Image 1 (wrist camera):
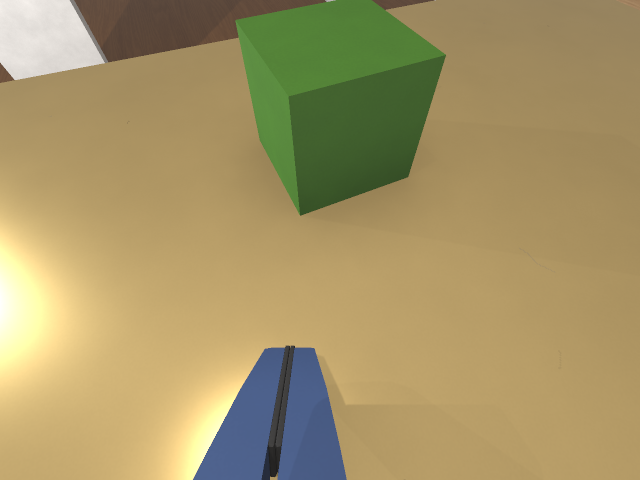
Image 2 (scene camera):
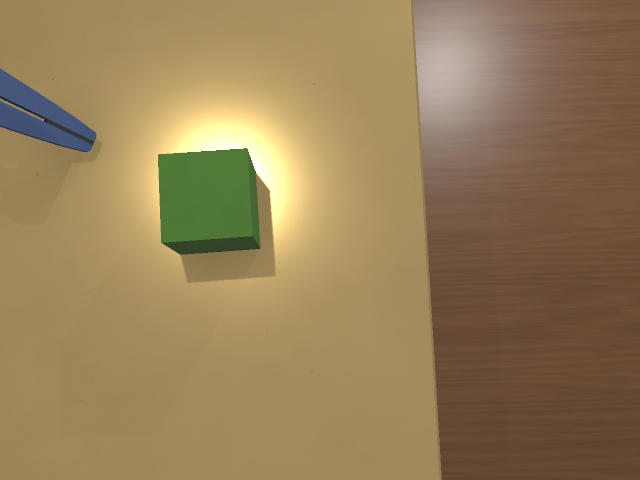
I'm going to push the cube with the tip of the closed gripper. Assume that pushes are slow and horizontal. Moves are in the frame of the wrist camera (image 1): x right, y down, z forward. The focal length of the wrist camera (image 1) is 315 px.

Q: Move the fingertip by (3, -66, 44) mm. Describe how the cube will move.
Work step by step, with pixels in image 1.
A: The push goes from (290, 357) to (307, 177).
In image 1, it goes mostly up.
The center of mass is at (331, 107). Projected to the push's height, it's at (330, 142).
The push's line passes left of the center of mass.
Pushing up, left of the center of mass, turns it clockwise.
Answer: It slides, and turns clockwise by about 10° (seen from above).

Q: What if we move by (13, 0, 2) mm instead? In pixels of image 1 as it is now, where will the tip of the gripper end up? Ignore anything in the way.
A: (332, 355)
